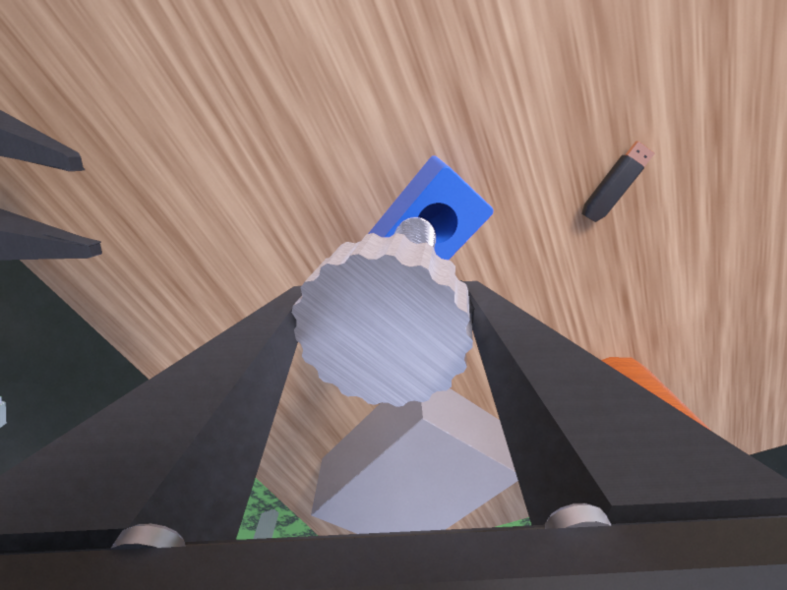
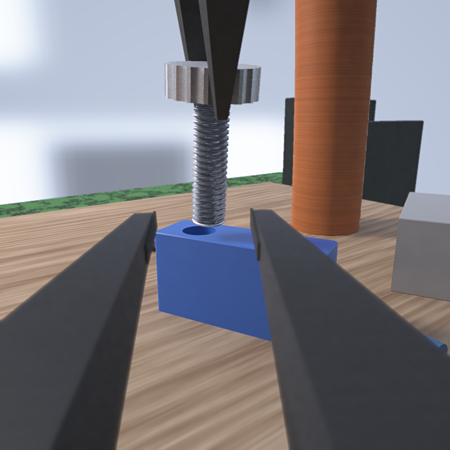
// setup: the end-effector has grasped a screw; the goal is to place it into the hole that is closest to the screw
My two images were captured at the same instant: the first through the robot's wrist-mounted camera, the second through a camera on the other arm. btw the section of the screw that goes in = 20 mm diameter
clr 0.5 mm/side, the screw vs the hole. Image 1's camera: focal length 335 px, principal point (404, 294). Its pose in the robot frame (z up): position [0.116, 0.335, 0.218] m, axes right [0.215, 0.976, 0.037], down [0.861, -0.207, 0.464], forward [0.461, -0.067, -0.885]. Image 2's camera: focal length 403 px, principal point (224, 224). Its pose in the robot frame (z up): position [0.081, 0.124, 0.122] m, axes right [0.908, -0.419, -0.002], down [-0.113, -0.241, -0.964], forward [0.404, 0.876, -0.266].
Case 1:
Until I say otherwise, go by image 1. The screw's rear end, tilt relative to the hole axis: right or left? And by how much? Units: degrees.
Left, 10 degrees

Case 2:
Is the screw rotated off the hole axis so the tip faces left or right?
Right

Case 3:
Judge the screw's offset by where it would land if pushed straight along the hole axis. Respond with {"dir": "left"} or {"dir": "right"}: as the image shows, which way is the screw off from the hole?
{"dir": "left"}

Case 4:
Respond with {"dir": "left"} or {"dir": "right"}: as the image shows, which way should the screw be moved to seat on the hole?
{"dir": "right"}

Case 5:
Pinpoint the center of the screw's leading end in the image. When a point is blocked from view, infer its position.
(415, 236)

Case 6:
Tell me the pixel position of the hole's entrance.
(437, 223)

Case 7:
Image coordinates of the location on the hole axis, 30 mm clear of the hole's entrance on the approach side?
(445, 243)

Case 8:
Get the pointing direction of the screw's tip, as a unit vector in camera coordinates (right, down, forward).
[0.14, -0.47, 0.87]

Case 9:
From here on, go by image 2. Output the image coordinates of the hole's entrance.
(199, 230)

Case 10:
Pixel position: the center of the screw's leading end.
(208, 220)

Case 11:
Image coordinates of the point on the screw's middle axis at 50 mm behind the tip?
(211, 135)

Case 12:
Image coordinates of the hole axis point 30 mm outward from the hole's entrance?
(198, 182)

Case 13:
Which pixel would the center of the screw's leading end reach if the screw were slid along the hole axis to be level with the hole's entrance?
(208, 235)

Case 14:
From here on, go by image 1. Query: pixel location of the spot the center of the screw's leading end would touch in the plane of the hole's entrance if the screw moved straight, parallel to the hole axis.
(414, 231)
